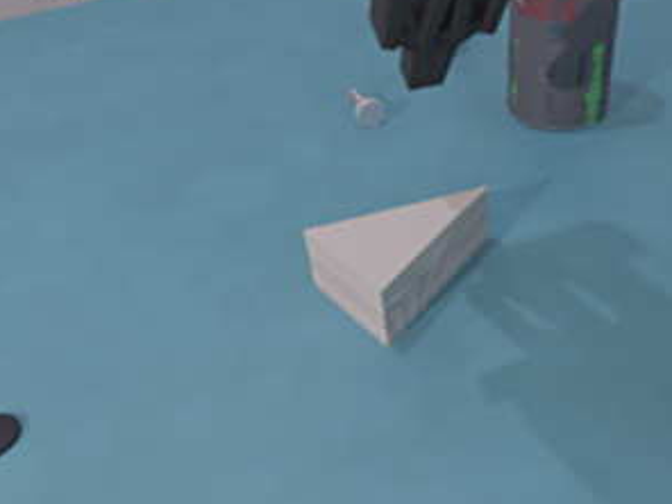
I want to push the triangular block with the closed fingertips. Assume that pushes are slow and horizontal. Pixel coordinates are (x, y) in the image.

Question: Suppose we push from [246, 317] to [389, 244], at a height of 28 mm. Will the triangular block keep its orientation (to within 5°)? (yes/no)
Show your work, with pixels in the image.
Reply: In the image, it goes mostly right.
The center of mass is at [397, 260]. Projected to the push's height, it's at [395, 241].
The push's line passes through the center of mass.
Pushing right, through the center of mass, slides it with almost no turn.
Answer: yes
